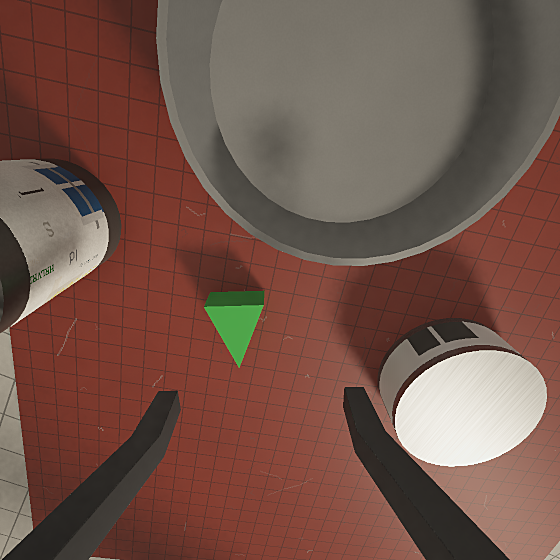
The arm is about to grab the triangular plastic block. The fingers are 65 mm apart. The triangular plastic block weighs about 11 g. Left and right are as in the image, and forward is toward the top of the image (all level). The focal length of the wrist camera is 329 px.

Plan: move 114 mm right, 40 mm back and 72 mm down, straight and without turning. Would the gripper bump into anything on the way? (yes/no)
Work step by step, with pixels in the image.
Path of the gripper's tip: [261, 398] to [443, 366]
Height above the table: 75 mm to 3 mm
After 80 mm, a finger hits the can at [444, 383].
Answer: yes

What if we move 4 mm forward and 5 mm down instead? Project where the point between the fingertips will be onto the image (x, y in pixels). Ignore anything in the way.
[261, 380]

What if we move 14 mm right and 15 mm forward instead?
[298, 367]
